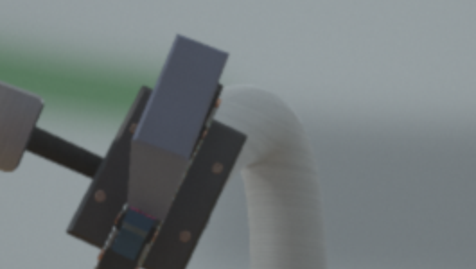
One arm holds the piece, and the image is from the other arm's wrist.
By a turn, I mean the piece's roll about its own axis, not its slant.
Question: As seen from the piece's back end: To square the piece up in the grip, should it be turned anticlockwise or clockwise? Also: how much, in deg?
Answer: Anticlockwise, 5°
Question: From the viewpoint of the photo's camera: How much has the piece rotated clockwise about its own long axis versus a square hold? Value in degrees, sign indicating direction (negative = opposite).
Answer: -5
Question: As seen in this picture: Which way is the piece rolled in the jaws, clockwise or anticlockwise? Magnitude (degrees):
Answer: Anticlockwise, 5°
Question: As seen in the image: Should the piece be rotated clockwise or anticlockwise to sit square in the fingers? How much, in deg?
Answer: Clockwise, 5°
